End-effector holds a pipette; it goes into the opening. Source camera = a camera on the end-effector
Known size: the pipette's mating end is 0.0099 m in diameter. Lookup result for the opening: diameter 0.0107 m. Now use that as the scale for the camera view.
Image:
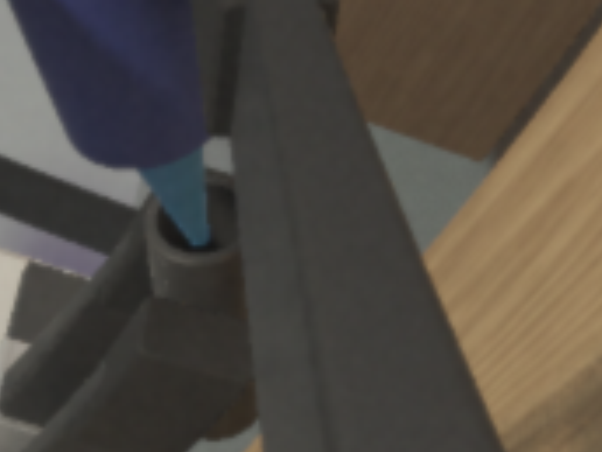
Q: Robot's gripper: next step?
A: Swing the pipette's tail end 9.3 degrees right, pivoting on its tip. Shift the pipette 5.2 mm farther from the camera. Then guide it straight in.
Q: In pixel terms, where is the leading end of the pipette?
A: [199, 238]
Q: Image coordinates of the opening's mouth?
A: [201, 217]
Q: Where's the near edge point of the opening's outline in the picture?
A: [204, 253]
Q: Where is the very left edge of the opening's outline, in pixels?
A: [155, 221]
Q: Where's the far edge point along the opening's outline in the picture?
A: [198, 183]
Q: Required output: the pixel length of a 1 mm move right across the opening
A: 8.7
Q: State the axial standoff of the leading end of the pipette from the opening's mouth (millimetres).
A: 2.8 mm
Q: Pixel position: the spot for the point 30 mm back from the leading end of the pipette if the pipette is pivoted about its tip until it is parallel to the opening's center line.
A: [182, 48]
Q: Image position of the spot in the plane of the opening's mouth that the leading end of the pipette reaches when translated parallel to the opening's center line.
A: [200, 253]
